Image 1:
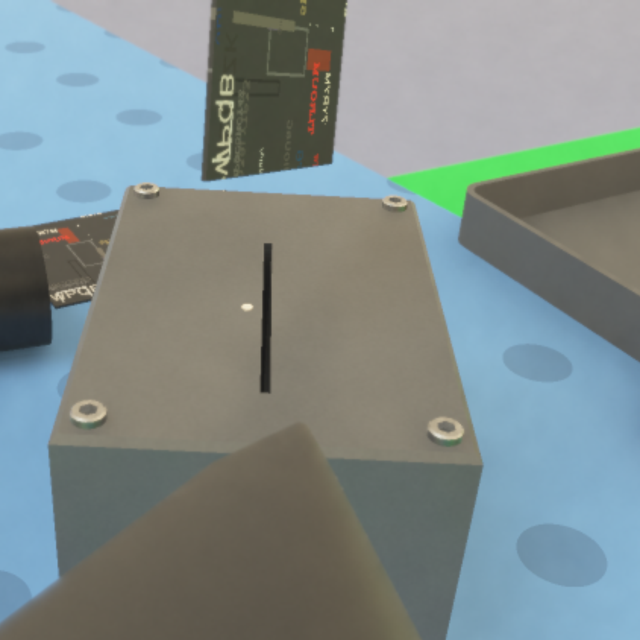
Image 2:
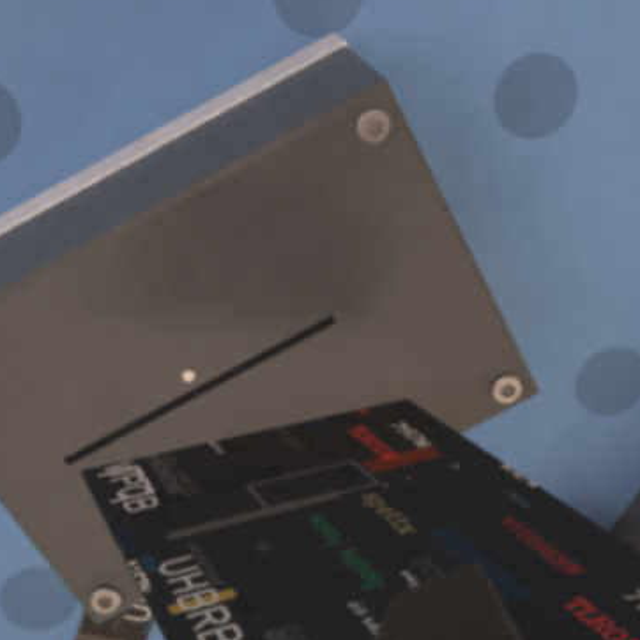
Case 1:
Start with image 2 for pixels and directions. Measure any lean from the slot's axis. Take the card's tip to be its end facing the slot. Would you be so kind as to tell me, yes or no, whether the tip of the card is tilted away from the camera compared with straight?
Yes
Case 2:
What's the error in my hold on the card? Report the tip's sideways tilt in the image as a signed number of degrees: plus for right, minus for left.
-16°
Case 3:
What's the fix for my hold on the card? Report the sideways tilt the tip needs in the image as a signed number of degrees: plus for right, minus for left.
16°
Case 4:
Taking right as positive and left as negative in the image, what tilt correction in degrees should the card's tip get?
16°
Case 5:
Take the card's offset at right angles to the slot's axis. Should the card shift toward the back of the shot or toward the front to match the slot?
Toward the back
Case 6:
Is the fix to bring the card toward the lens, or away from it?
Away from the lens, 3 mm.
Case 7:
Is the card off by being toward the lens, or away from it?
Toward the lens, 3 mm.
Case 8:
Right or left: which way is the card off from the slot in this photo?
It's off to the right.
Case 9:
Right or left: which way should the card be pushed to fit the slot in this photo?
It should be pushed to the left.
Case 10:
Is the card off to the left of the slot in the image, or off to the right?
It's off to the right.
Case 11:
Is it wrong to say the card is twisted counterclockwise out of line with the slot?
Yes
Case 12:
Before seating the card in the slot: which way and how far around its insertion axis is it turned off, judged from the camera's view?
clockwise 26°
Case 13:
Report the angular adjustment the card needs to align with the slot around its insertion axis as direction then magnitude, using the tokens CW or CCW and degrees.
CCW 26
